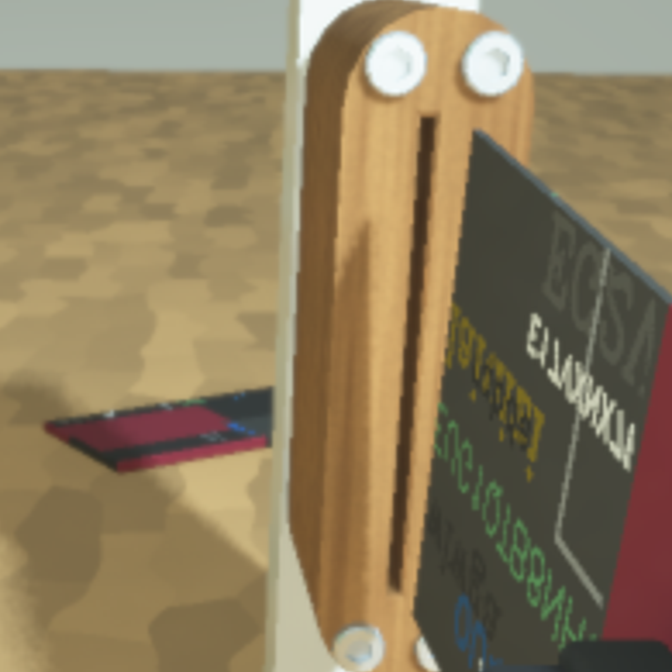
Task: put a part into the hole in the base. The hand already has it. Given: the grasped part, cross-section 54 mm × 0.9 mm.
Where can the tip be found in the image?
(443, 393)

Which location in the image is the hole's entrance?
(410, 371)

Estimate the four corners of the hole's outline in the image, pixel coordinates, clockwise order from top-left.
(420, 123), (436, 123), (401, 590), (387, 590)

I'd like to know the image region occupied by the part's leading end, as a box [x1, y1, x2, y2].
[412, 143, 479, 604]

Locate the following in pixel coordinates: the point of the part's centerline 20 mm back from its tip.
(501, 478)

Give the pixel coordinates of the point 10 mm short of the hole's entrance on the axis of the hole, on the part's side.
(426, 395)

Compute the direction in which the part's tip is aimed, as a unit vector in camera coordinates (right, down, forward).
[-0.11, -0.52, 0.84]

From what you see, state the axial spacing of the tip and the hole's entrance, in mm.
14

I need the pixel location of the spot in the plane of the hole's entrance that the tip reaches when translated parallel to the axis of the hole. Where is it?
(419, 360)

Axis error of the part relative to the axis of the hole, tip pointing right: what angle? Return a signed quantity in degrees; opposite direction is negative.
-5

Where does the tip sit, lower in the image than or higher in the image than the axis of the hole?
Higher

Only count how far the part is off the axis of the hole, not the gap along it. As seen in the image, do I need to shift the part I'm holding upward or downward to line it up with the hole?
downward

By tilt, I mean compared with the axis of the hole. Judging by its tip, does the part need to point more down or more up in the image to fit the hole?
down

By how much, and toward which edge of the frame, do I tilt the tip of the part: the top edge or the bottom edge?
8° toward the bottom edge
